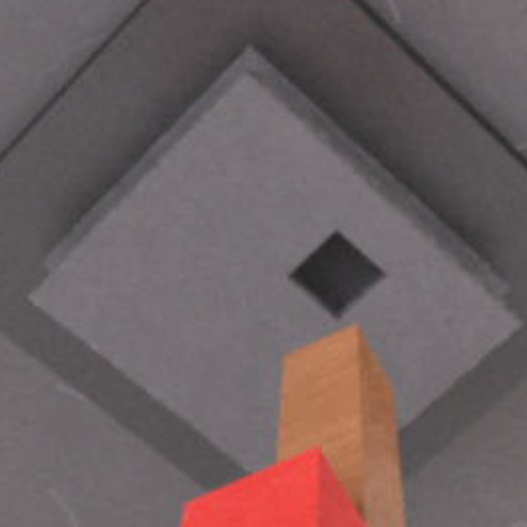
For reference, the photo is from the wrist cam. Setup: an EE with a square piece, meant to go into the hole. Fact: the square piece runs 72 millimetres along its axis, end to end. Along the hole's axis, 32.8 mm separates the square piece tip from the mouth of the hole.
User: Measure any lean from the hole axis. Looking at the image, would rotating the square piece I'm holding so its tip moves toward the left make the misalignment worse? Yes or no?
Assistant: No
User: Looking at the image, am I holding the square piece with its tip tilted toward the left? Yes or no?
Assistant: No
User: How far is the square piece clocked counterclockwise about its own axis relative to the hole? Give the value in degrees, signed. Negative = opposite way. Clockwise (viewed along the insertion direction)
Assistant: -19
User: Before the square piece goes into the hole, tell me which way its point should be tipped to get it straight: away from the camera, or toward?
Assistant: Toward
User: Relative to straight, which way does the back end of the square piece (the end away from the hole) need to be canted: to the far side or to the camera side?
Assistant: Far side
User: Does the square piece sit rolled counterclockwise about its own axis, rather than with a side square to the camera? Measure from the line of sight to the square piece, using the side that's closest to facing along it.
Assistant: yes
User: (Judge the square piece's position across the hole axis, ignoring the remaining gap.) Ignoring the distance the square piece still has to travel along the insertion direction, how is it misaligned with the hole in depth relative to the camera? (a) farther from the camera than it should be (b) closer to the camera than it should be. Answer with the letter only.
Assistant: a
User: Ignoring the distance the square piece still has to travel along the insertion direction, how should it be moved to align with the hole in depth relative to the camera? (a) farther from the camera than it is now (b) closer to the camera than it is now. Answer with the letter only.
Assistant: b
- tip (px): (338,371)
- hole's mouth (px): (337,275)
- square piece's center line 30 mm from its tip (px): (339,477)
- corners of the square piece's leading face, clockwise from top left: (284,355), (356,322), (392,387), (320,419)
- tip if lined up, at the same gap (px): (344,366)
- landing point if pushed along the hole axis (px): (332,280)
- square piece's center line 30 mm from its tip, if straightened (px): (346,482)
